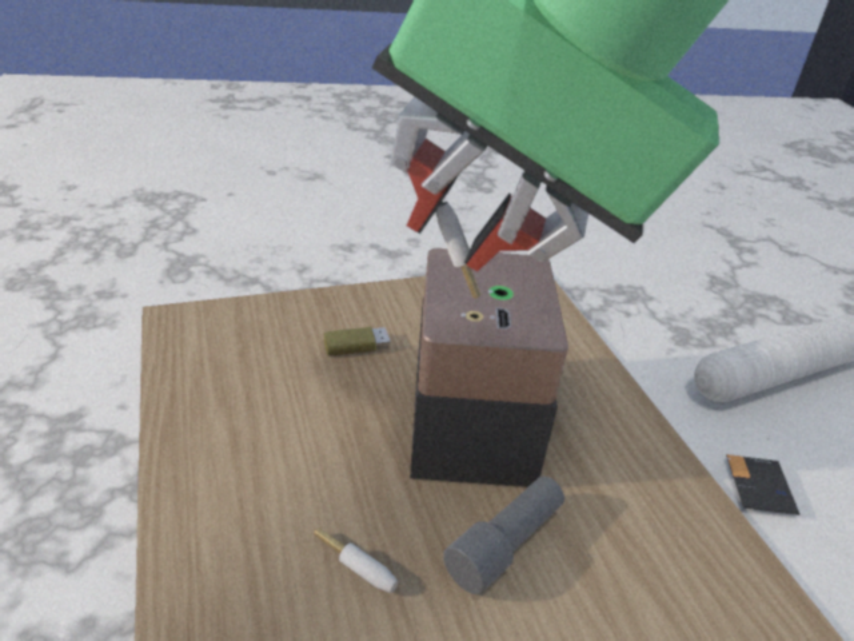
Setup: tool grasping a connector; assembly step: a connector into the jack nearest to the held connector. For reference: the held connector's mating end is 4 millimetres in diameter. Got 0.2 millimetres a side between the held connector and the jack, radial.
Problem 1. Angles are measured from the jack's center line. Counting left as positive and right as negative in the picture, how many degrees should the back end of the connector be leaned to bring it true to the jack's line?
-26°
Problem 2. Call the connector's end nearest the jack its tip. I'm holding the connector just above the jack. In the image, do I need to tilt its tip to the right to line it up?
No
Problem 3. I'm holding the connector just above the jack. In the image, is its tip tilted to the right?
Yes
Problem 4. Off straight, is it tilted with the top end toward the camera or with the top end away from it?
Top away
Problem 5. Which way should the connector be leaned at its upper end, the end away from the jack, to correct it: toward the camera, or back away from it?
Toward the camera
